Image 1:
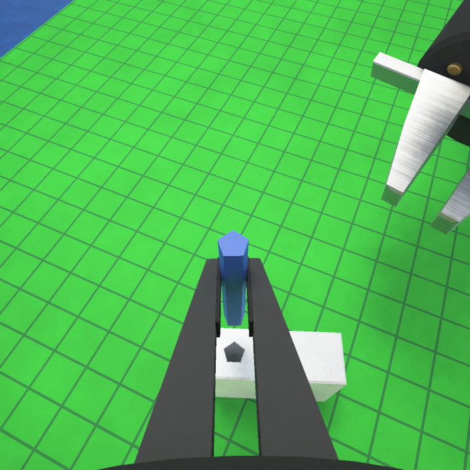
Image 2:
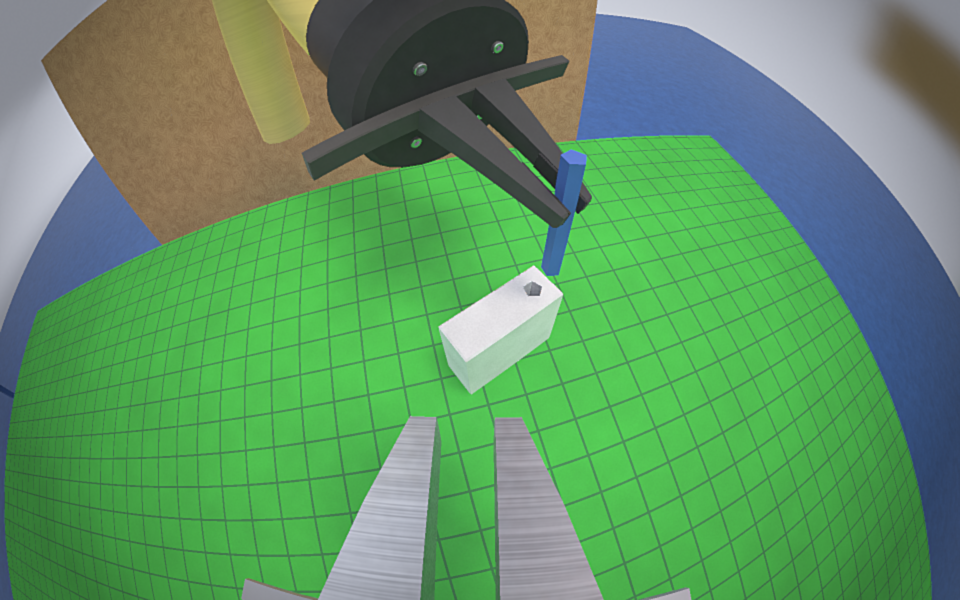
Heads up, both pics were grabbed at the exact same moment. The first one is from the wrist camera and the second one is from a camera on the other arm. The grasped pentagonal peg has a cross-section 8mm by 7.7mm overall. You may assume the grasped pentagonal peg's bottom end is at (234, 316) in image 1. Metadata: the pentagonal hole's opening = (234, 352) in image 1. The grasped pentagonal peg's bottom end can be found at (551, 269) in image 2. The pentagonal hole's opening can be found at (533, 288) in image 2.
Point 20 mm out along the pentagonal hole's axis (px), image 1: (233, 338)
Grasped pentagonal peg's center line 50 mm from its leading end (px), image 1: (233, 253)
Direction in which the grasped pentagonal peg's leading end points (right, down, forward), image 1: [0.00, 0.52, 0.85]
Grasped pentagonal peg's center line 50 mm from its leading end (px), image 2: (572, 170)
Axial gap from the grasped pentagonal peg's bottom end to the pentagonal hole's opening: 23.3 mm
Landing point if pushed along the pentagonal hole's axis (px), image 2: (543, 299)
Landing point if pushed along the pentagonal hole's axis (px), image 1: (234, 335)
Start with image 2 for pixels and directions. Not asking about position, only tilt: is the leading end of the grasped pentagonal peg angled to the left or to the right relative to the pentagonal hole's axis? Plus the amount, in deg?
0°
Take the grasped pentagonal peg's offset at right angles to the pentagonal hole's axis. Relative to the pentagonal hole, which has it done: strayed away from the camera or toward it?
toward
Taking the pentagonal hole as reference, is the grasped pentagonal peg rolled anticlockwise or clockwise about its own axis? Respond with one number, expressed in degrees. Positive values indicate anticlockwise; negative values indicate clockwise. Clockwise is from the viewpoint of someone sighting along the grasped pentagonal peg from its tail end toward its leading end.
3
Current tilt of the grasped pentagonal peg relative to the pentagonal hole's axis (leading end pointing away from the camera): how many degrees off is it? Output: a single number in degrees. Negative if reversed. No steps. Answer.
0
